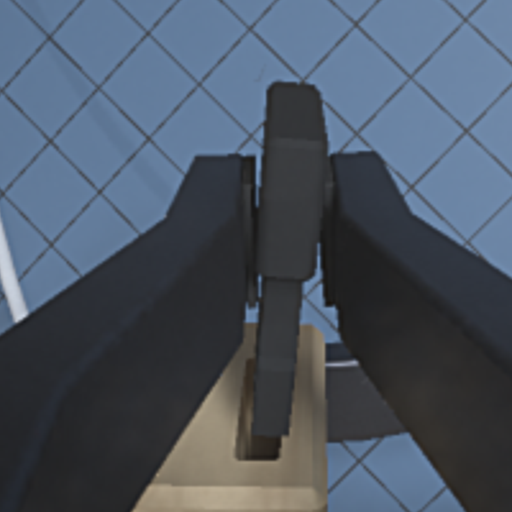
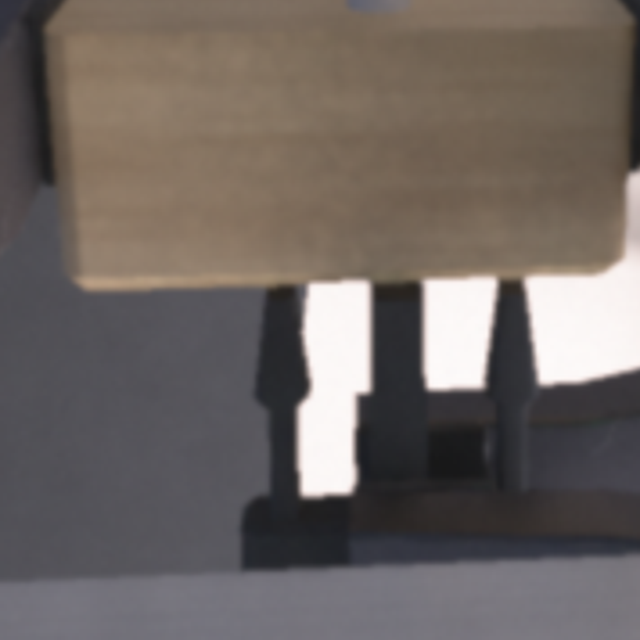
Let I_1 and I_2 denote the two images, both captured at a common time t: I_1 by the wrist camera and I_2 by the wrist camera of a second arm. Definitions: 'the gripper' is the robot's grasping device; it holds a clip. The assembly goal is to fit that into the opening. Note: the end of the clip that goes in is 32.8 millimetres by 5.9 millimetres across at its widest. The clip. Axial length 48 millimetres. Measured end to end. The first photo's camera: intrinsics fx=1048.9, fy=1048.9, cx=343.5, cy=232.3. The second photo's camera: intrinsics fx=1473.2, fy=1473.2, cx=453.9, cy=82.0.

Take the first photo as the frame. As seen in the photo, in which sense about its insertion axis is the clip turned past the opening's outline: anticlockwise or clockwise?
anticlockwise

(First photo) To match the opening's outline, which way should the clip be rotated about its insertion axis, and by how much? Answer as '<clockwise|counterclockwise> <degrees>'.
clockwise 2

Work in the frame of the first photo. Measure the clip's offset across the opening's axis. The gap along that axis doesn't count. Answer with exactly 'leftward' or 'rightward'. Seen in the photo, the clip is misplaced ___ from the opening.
rightward

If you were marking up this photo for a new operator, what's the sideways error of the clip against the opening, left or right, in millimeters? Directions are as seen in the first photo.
Right, 1 mm

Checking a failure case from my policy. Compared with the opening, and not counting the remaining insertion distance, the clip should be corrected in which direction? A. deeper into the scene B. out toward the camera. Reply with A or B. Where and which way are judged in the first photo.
A

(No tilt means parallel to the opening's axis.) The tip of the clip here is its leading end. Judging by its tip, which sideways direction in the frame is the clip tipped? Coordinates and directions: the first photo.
Left

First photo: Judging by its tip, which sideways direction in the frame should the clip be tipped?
Right

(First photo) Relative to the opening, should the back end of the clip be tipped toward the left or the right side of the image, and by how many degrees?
Toward the left side, 4 degrees
